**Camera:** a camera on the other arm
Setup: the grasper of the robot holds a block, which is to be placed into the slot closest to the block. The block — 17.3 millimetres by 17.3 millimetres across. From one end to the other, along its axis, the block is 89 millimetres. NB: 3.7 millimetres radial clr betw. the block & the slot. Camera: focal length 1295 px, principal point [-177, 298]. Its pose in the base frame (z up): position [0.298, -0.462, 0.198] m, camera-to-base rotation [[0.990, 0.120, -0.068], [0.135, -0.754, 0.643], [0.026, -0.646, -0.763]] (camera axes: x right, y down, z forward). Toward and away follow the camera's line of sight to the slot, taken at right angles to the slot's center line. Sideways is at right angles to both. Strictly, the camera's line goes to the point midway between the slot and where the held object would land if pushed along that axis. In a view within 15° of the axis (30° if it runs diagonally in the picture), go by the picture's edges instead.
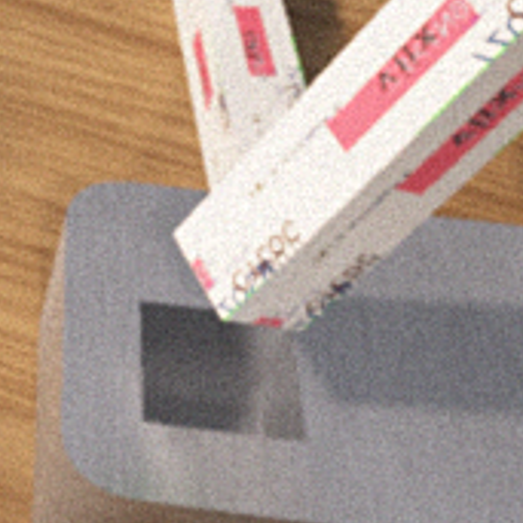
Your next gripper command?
Swing the block's top 20° to the left and 17° toward the viewer, pivoting on its lower end. Turn it 24° clockwise, as seen from its top. Shift the block 2.7 mm to the right and 6.5 mm toward the viewer. Then guide it straight in.

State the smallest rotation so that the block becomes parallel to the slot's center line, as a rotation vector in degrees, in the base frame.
[8, -24, 0]

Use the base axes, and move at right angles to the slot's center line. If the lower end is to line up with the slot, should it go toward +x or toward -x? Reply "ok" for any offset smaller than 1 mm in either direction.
ok
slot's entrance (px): [219, 368]
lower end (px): [235, 284]
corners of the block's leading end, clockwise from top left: [177, 240], [247, 252], [294, 329], [222, 319]
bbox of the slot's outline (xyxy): [139, 300, 306, 442]
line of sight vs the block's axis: 63°
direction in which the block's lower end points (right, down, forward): [-0.45, 0.64, 0.63]
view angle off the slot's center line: 41°
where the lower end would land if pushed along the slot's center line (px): [215, 334]
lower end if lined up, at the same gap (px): [240, 319]
